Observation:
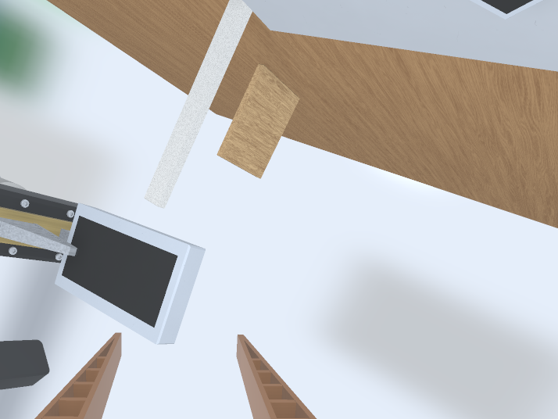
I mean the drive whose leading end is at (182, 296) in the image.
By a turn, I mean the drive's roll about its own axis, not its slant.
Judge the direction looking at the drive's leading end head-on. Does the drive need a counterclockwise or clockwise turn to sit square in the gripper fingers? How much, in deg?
1.4° counterclockwise

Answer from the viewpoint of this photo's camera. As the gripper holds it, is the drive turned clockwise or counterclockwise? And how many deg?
1.4° clockwise
